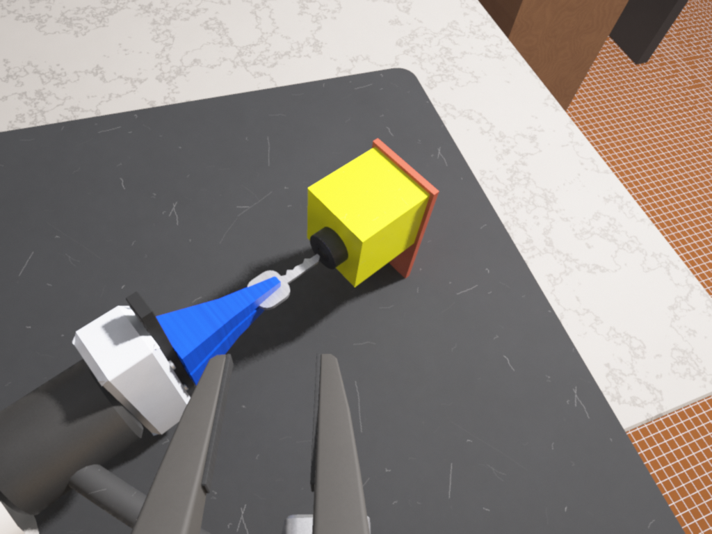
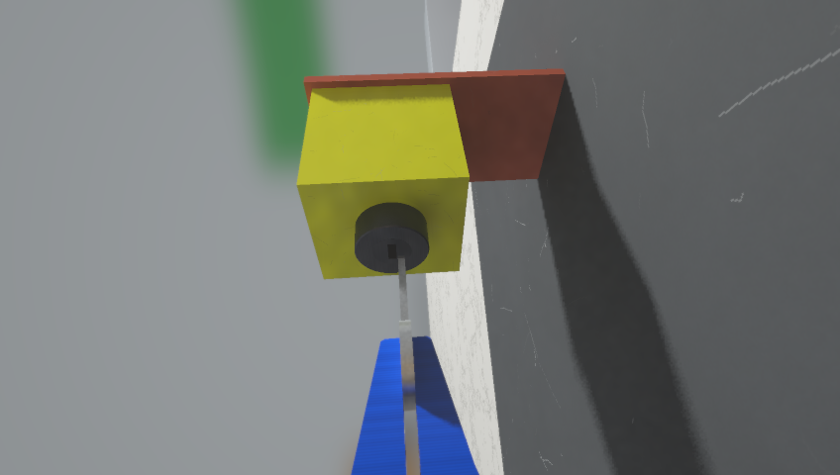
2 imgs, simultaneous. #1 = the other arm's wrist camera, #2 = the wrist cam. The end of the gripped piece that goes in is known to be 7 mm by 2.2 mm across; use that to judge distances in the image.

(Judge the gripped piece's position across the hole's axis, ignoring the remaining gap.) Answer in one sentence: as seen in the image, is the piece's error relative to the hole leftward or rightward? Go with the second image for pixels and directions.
Its error is rightward.
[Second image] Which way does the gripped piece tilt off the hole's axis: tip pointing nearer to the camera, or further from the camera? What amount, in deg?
0°
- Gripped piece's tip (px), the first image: (318, 255)
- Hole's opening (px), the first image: (322, 252)
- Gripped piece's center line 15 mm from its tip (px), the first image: (299, 269)
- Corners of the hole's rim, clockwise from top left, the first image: (318, 247), (326, 255), (325, 258), (318, 249)
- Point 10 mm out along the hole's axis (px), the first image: (309, 261)
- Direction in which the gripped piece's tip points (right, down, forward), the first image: [0.74, -0.54, 0.40]
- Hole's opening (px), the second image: (392, 251)
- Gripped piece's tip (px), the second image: (401, 257)
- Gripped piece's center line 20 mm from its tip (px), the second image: (404, 309)
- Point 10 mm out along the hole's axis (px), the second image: (393, 275)
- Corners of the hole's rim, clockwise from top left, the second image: (387, 244), (395, 243), (396, 258), (388, 258)
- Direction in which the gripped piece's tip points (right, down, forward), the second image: [-0.09, -0.76, 0.64]
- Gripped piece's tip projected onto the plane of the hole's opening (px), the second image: (401, 252)
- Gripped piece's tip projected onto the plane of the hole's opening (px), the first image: (320, 254)
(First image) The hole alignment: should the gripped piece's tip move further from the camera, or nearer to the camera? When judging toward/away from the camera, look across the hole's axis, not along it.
Nearer
